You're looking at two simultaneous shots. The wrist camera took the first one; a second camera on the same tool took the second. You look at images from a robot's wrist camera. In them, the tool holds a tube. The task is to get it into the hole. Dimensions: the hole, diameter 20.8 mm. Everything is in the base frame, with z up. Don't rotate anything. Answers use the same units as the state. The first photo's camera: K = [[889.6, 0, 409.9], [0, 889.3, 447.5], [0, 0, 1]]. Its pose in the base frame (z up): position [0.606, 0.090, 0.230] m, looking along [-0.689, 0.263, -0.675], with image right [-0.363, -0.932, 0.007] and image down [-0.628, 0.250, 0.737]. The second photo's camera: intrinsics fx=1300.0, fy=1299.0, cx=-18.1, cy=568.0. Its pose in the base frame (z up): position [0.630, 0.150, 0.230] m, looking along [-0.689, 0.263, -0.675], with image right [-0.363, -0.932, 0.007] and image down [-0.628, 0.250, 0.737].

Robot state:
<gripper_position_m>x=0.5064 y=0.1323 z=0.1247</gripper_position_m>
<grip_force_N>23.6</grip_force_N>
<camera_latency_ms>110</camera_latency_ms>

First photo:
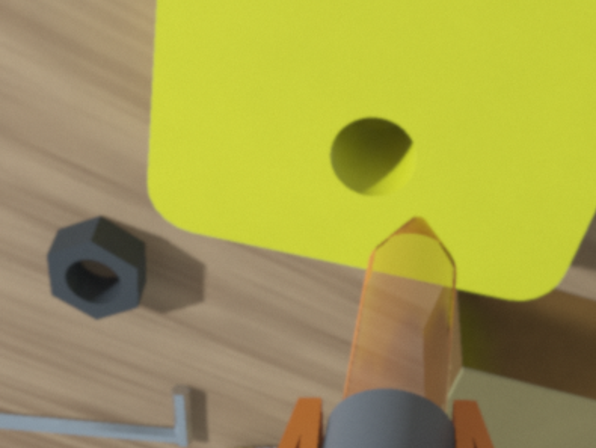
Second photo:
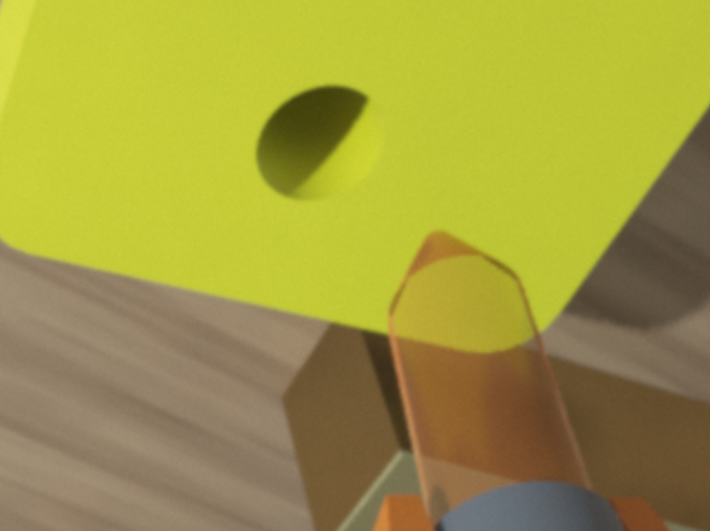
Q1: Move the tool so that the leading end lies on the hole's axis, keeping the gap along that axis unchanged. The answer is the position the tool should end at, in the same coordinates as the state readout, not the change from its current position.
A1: x=0.5069 y=0.1430 z=0.1247
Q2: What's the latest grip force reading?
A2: 23.6 N
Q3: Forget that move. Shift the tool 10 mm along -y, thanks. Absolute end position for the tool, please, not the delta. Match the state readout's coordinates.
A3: x=0.5064 y=0.1223 z=0.1247
